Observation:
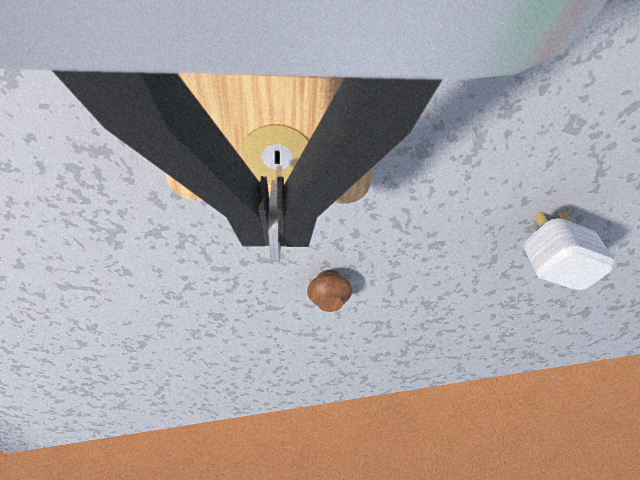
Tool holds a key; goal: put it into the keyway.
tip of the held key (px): [279, 167]
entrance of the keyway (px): [277, 157]
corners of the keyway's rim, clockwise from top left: [274, 150], [279, 150], [279, 164], [274, 164]
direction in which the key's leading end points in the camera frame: [-0.02, -0.73, 0.68]
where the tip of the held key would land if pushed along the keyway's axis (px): [280, 158]

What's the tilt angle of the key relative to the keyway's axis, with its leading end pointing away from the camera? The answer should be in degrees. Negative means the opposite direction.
-1

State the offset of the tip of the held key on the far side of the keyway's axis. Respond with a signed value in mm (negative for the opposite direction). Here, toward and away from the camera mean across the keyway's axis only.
+1

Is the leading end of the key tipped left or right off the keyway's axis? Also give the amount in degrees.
right, 1°

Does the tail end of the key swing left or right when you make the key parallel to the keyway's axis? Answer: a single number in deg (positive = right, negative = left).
+1
